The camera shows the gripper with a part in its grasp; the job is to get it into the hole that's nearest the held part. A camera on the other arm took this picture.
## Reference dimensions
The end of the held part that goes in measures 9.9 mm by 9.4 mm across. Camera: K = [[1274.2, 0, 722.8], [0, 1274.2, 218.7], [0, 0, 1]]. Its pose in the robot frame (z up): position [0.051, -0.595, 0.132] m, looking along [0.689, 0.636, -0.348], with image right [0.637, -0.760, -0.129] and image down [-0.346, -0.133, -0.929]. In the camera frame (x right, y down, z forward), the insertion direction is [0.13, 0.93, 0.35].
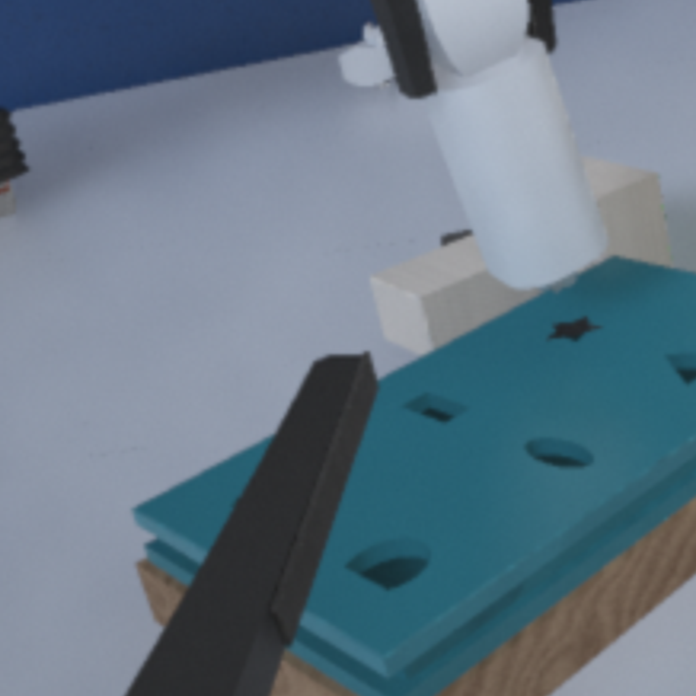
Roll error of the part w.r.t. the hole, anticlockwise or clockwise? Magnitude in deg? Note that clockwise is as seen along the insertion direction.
Hard to tell from this view: probably between 23° clockwise and 7° anticlockwise. I'd look again from closer, or from another side.
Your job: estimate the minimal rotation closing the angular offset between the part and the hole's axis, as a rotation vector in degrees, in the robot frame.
[0, 10, 0]
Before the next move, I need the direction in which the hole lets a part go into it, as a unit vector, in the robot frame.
[0.00, 0.00, -1.00]
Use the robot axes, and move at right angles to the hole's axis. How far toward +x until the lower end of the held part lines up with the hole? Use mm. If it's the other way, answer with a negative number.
1.5
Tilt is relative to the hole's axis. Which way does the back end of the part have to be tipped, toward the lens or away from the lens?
Away from the lens
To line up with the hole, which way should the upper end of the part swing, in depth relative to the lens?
Away from the lens
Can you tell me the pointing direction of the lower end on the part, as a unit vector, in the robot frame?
[0.17, 0.00, -0.98]
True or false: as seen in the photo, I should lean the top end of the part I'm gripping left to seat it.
False
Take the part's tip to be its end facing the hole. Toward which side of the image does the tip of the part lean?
Right
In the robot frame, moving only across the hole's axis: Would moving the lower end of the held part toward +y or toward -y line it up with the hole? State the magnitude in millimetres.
0.0 mm
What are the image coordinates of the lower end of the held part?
[558, 284]
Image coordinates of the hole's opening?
[573, 329]
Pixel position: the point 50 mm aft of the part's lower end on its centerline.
[476, 55]
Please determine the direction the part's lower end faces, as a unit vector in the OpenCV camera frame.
[0.24, 0.85, 0.46]
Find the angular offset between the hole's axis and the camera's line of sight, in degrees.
66°
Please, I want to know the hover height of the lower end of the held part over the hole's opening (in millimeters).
10.7 mm
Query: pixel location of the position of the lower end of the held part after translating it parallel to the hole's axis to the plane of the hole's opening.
[567, 332]
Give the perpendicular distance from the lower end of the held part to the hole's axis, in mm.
1.5 mm
